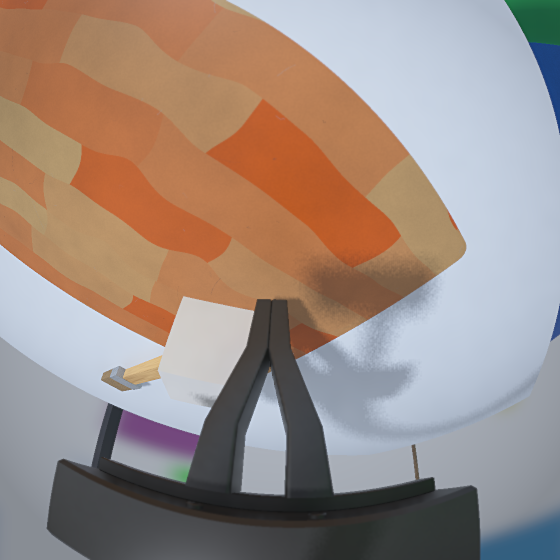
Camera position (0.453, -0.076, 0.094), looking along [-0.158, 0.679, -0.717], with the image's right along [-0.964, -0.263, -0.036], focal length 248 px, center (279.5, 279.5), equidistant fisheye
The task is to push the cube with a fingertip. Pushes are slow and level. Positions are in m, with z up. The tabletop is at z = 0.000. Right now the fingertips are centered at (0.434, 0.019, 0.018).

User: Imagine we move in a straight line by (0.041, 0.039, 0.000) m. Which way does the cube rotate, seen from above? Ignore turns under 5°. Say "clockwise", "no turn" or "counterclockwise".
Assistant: counterclockwise

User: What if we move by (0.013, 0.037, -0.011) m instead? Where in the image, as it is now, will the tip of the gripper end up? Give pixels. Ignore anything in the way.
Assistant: (239, 329)

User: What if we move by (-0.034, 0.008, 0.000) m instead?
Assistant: (329, 331)

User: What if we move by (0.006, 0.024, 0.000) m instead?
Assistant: (251, 335)
